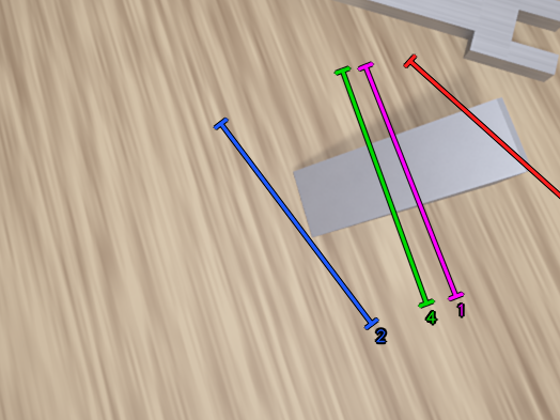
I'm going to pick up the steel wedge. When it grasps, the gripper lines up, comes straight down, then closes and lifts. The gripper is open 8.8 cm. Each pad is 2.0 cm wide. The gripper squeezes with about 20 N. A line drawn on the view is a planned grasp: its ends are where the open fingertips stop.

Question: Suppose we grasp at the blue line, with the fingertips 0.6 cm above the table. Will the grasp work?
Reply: No
